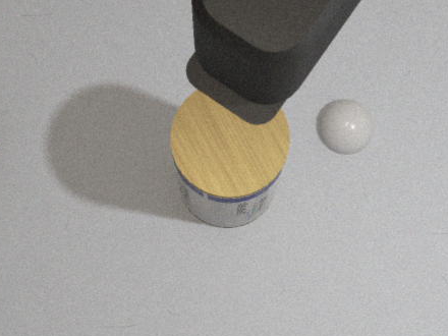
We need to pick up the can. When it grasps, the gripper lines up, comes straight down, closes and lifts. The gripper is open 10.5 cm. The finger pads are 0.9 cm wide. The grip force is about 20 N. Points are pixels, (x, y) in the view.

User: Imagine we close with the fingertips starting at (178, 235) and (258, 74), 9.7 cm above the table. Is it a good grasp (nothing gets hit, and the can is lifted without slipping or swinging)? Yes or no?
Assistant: Yes
